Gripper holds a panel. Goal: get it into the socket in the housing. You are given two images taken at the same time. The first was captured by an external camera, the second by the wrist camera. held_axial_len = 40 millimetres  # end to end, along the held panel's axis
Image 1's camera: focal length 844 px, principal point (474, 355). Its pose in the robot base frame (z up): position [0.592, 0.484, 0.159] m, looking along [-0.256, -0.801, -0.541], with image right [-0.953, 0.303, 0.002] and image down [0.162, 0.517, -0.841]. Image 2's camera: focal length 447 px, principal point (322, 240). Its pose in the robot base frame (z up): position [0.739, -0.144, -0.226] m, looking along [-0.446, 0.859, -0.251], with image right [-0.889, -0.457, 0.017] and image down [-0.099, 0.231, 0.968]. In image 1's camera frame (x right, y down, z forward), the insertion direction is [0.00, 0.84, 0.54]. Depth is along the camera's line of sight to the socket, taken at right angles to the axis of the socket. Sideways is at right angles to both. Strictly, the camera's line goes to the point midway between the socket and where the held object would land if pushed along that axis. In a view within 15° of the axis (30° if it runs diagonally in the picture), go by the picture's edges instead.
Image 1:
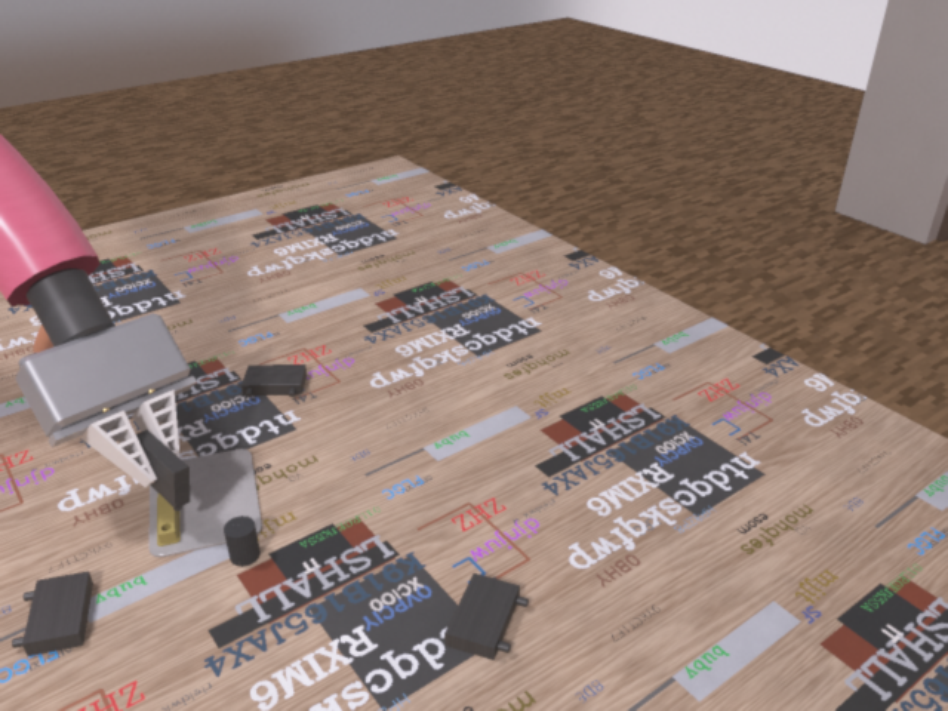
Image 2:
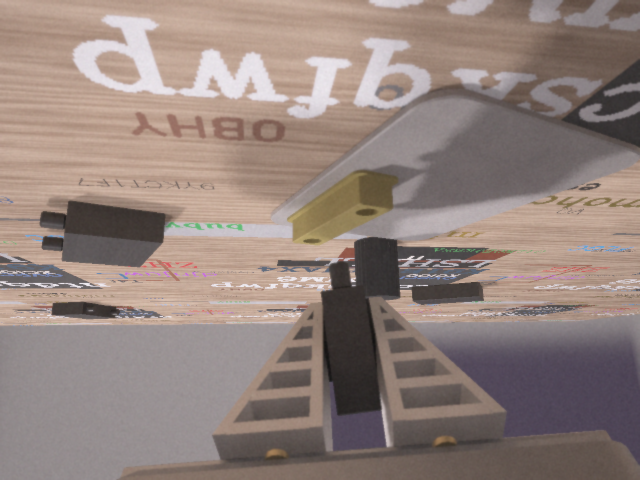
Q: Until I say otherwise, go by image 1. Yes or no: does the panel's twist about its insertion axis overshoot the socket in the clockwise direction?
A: No

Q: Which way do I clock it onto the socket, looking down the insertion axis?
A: Clockwise

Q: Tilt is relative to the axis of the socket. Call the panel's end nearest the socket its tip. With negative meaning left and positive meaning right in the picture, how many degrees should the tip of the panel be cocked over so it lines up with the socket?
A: 8°
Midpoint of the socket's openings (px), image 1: (165, 509)
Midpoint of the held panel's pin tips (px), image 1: (162, 494)
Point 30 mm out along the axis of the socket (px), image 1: (157, 478)
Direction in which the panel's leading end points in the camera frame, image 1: [-0.14, 0.84, 0.52]
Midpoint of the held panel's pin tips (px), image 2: (339, 269)
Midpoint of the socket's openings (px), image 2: (336, 228)
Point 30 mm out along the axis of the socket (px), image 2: (339, 317)
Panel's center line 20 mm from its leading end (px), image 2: (348, 330)
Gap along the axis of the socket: 14.1 mm
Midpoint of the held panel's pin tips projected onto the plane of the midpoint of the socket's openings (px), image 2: (338, 228)
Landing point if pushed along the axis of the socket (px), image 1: (166, 509)
